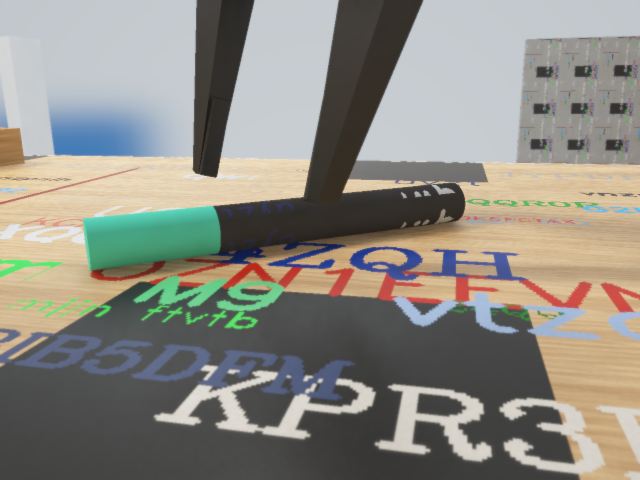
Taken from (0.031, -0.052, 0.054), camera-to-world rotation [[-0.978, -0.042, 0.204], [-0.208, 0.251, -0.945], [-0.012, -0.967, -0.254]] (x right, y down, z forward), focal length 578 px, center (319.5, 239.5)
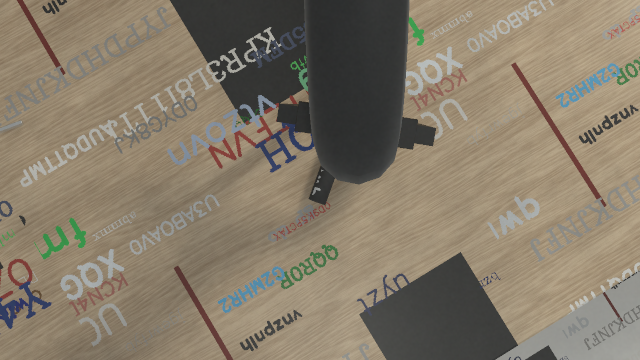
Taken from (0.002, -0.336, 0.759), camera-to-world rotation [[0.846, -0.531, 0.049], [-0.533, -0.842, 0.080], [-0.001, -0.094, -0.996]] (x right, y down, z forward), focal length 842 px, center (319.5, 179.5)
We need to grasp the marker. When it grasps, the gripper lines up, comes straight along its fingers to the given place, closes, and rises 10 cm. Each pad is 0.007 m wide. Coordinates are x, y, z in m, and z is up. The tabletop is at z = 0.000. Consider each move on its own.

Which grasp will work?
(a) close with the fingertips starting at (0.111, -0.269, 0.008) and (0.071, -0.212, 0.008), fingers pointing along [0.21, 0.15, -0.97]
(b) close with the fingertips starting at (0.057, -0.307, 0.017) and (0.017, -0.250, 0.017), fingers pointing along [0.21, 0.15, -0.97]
(a)

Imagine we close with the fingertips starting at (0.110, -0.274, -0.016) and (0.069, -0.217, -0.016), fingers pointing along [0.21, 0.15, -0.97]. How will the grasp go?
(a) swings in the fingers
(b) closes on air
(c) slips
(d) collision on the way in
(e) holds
d

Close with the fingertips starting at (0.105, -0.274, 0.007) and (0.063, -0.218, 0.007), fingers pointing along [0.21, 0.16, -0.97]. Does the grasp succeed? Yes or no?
Yes

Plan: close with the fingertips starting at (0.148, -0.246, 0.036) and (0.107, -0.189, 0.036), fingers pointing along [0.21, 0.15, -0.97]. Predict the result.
The fingers miss it, and close on air.

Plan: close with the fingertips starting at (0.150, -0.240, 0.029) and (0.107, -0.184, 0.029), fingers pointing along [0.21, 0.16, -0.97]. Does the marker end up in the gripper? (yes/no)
no
